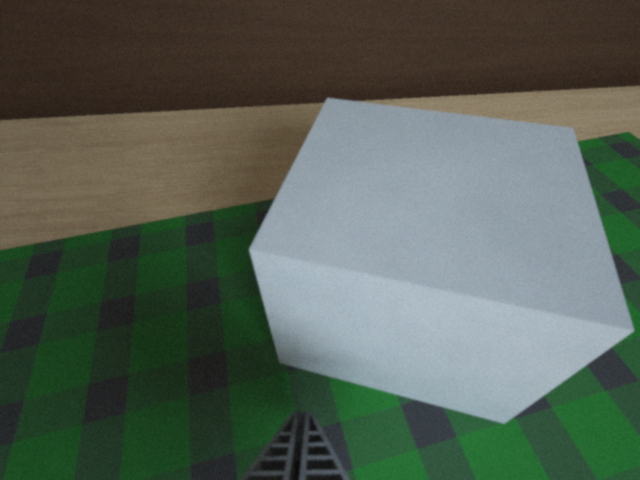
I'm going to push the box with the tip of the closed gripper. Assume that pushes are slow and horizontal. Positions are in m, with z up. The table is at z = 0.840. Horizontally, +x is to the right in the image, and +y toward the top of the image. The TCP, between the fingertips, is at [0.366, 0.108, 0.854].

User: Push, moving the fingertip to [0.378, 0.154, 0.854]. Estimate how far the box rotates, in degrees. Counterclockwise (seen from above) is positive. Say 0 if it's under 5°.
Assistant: -13

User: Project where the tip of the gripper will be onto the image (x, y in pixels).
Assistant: [328, 325]

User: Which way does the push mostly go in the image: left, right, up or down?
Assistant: up
